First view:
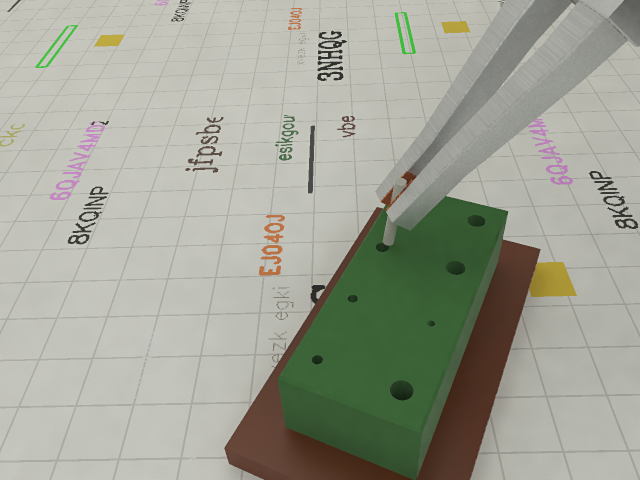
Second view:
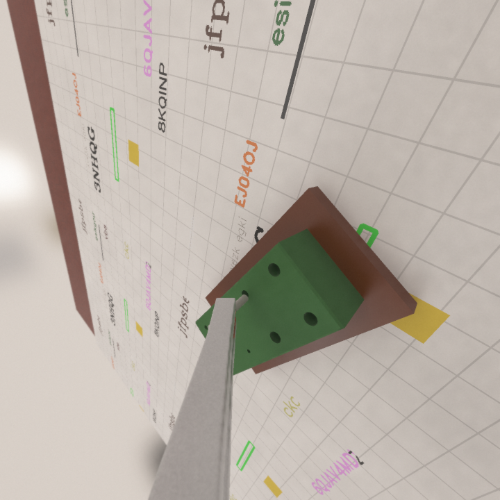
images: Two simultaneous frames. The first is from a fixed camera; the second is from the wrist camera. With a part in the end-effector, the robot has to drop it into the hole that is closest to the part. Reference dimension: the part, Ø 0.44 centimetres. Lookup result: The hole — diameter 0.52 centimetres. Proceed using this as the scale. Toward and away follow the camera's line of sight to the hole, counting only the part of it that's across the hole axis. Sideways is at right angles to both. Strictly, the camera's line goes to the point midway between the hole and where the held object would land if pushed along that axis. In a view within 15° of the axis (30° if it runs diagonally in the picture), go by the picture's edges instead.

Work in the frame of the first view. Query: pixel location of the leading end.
[388, 242]
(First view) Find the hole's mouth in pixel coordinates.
[382, 247]
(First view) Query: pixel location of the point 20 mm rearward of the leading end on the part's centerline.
[396, 202]
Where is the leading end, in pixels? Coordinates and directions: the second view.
[245, 297]
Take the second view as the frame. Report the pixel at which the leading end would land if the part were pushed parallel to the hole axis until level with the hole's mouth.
[247, 296]
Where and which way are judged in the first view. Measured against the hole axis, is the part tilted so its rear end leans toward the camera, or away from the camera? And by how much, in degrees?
toward, 0.1 deg
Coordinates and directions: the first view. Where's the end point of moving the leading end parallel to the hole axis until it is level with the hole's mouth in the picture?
[387, 246]
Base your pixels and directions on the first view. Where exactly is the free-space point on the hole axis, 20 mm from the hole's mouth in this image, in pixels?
[383, 207]
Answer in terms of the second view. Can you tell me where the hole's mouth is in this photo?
[245, 294]
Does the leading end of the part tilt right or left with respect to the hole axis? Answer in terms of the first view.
left
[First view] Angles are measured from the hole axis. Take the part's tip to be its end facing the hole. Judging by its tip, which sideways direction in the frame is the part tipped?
Left
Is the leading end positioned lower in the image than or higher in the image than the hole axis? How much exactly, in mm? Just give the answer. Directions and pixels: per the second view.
lower, 1.7 mm
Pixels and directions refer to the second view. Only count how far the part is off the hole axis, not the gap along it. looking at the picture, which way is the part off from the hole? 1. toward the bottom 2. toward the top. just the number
1
